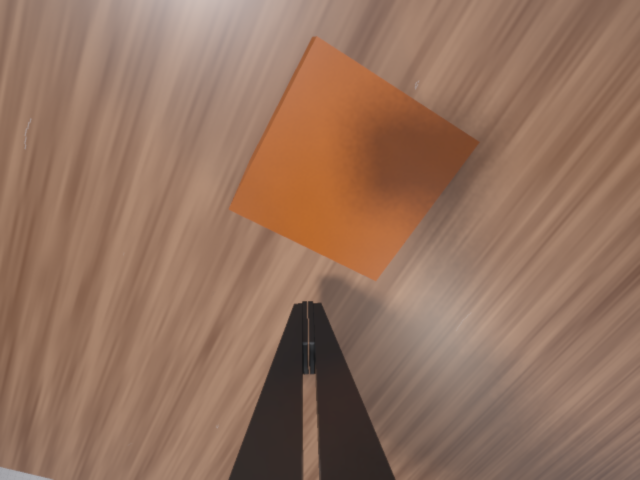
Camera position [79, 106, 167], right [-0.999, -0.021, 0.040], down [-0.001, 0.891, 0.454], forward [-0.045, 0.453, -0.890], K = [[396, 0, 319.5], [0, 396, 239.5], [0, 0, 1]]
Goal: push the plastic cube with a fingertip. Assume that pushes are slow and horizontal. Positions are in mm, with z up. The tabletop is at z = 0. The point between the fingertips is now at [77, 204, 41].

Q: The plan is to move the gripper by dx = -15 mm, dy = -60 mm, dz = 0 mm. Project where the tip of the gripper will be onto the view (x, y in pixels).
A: [356, 169]

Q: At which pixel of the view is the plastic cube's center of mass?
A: [342, 153]

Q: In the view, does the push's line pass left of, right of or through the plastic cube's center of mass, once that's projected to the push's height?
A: Right of it

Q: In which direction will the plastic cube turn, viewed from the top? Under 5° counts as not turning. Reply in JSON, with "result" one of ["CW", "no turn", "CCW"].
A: {"result": "CCW"}

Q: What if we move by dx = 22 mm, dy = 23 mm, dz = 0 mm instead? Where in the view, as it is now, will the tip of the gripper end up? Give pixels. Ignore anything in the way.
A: [256, 360]

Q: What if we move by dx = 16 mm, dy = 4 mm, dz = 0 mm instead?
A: [268, 324]
